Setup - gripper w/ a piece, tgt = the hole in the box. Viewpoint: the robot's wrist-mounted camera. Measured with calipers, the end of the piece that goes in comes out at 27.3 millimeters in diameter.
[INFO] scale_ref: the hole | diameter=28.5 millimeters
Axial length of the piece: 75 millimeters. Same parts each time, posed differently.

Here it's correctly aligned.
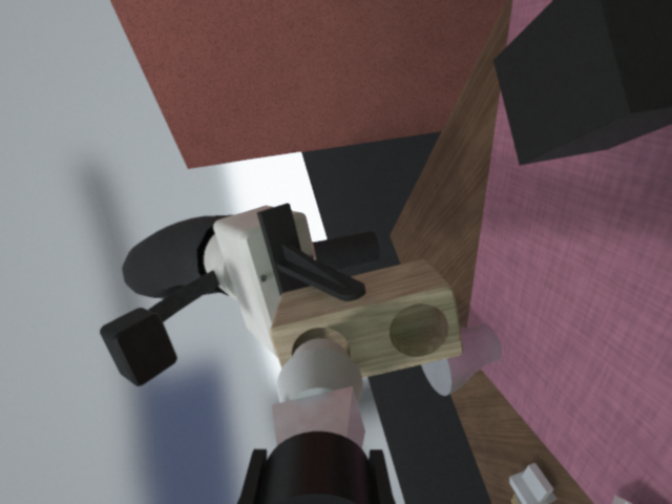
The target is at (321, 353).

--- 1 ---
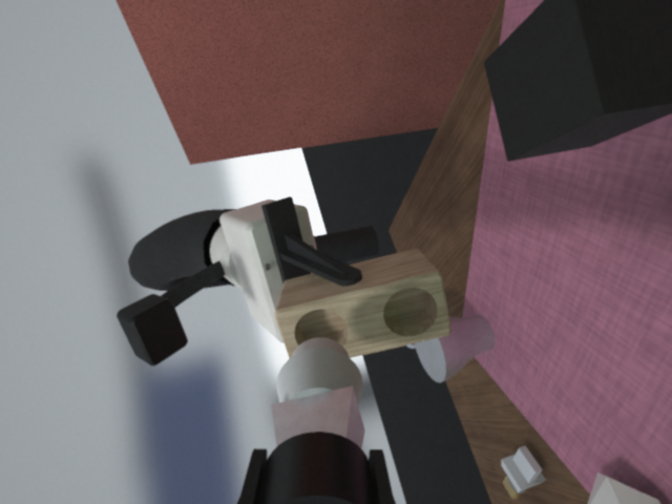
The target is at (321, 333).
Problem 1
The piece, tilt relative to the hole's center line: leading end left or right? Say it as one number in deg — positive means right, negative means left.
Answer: 0
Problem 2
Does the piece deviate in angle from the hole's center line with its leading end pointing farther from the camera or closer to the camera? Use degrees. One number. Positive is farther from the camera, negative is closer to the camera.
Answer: 0
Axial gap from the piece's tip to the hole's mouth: 24.9 mm

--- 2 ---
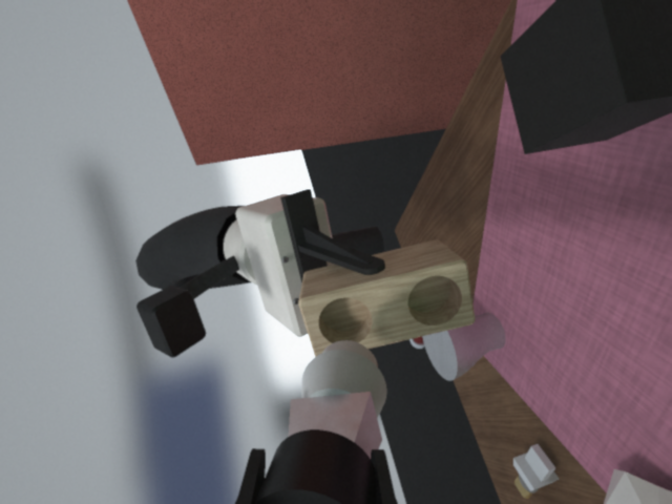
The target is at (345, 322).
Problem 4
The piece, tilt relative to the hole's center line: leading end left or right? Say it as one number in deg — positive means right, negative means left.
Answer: +11
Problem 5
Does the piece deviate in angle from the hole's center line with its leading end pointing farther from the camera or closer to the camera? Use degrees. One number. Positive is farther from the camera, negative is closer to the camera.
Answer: +2
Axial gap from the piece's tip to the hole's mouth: 26.8 mm

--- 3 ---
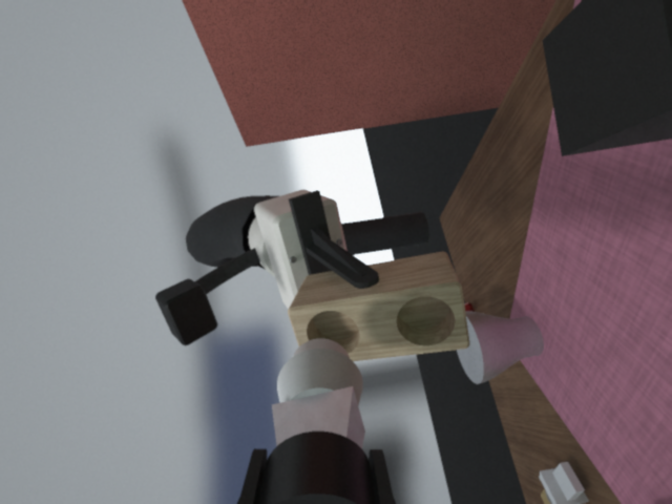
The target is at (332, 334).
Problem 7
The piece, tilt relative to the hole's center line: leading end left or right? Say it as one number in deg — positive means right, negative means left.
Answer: -9
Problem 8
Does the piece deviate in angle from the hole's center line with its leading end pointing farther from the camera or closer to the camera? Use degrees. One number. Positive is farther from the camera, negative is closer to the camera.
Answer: +6
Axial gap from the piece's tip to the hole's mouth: 25.1 mm

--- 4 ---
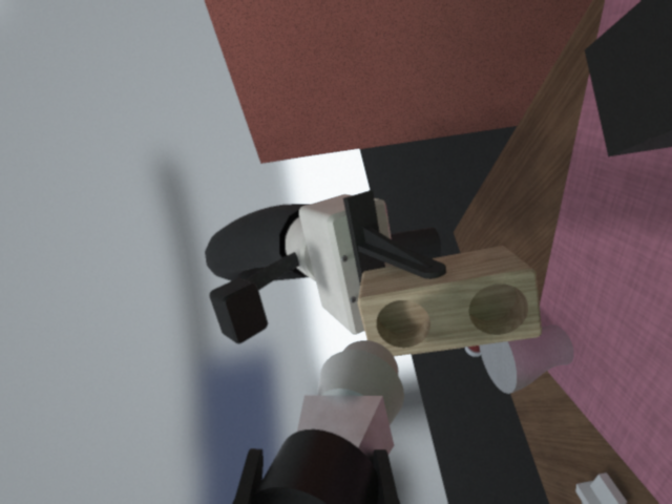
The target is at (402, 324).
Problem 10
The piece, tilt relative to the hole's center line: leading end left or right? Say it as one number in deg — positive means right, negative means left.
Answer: +11
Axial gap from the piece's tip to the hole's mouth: 32.2 mm
